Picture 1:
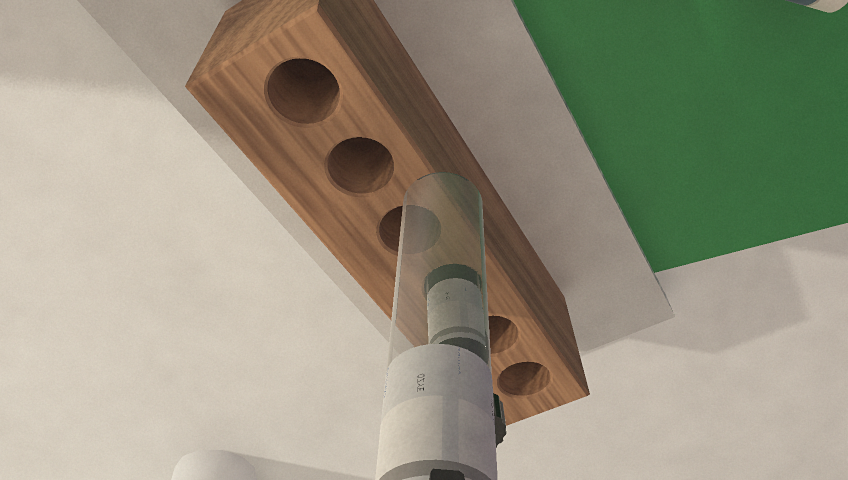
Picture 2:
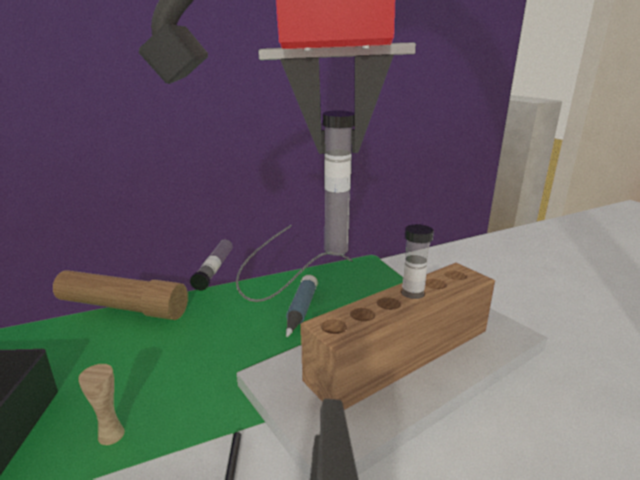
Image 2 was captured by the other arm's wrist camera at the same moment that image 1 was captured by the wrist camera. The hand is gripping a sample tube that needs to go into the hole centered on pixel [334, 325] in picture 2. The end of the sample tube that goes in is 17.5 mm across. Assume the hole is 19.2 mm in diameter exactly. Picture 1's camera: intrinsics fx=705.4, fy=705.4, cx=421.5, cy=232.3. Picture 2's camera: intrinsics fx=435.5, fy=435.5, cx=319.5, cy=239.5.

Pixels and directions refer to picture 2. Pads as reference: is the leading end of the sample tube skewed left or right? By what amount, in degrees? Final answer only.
2° left
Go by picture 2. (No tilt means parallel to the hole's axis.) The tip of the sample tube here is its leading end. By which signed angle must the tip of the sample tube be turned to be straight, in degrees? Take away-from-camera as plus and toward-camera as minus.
-3°
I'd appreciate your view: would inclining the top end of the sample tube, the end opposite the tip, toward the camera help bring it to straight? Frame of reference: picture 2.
No
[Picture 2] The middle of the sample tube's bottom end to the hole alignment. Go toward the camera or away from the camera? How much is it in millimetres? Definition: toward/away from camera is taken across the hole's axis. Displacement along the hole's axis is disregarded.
35 mm toward
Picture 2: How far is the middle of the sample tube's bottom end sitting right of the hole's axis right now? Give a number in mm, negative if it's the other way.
0
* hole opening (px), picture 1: (303, 93)
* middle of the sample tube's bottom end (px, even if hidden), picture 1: (442, 202)
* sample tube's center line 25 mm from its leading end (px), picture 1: (441, 277)
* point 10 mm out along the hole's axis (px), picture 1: (299, 111)
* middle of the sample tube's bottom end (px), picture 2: (335, 250)
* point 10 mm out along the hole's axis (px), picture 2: (334, 314)
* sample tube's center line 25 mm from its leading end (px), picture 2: (336, 220)
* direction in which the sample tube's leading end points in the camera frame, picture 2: [0.00, 0.89, 0.45]
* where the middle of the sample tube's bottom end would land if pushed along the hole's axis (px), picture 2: (335, 299)
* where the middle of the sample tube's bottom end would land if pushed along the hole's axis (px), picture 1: (435, 108)
